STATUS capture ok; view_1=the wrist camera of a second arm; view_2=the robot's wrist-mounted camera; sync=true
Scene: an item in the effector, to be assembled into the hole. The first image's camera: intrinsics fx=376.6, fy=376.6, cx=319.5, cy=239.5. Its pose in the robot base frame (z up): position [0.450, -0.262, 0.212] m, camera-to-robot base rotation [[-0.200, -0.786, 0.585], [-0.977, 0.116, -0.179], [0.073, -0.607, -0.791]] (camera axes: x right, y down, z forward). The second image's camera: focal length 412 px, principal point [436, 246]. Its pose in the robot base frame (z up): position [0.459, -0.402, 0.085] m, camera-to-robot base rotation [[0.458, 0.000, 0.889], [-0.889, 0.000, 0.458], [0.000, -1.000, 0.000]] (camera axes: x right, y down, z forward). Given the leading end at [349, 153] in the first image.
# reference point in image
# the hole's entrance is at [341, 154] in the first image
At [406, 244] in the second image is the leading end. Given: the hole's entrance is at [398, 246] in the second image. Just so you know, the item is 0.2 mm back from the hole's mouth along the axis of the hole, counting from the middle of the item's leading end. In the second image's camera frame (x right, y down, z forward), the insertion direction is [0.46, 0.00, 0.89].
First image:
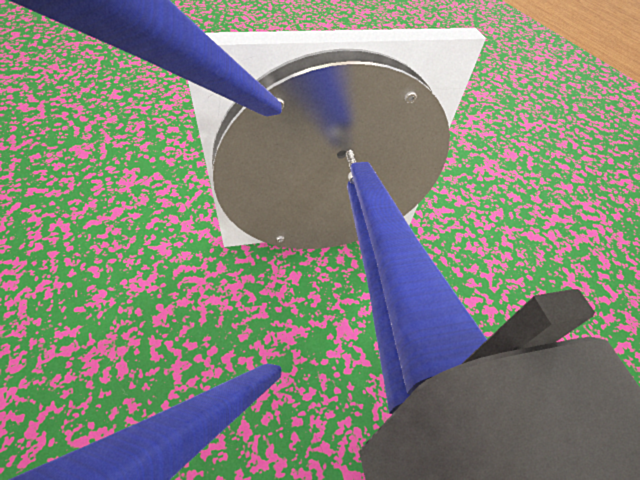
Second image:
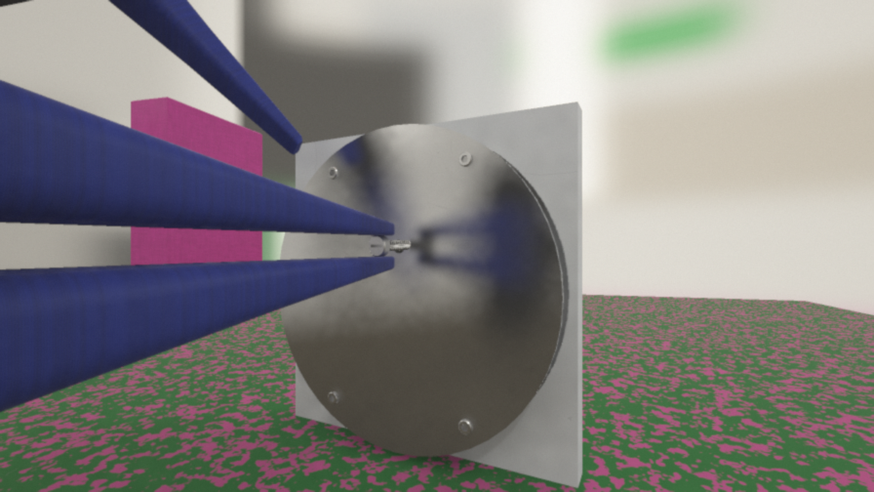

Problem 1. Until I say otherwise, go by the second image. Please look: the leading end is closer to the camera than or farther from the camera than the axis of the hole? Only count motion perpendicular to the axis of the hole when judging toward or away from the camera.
Closer

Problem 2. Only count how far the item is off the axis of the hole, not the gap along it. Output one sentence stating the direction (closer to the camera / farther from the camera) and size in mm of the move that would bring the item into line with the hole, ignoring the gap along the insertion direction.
Move it 3.9 mm farther from the camera.

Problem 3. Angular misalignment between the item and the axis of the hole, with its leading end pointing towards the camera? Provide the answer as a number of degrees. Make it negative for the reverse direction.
2.8

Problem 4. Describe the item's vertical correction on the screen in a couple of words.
Move it down

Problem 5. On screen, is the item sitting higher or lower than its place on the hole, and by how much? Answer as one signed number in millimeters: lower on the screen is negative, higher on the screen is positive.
+0.7 mm

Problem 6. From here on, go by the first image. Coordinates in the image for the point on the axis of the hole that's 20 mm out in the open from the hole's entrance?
[351, 181]

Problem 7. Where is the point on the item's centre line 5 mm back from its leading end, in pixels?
[351, 159]

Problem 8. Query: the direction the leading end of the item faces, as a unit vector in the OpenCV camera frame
[-0.15, -0.81, 0.57]

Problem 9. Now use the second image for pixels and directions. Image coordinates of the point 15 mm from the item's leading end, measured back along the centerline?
[383, 245]

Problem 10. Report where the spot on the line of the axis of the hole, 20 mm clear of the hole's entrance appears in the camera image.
[368, 246]

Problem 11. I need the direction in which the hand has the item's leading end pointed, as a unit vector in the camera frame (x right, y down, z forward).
[0.50, -0.03, 0.87]

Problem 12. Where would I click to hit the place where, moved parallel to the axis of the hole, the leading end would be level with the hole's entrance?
[407, 244]

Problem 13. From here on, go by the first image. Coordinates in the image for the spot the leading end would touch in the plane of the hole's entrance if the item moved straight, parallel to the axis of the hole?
[349, 152]
